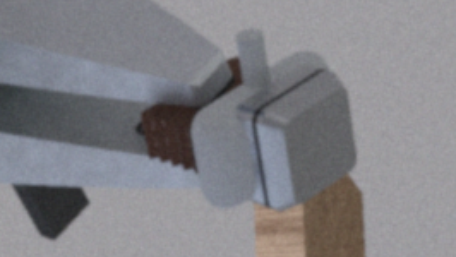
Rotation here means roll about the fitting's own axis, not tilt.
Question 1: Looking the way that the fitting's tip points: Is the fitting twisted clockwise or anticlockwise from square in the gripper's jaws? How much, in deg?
17 deg anticlockwise
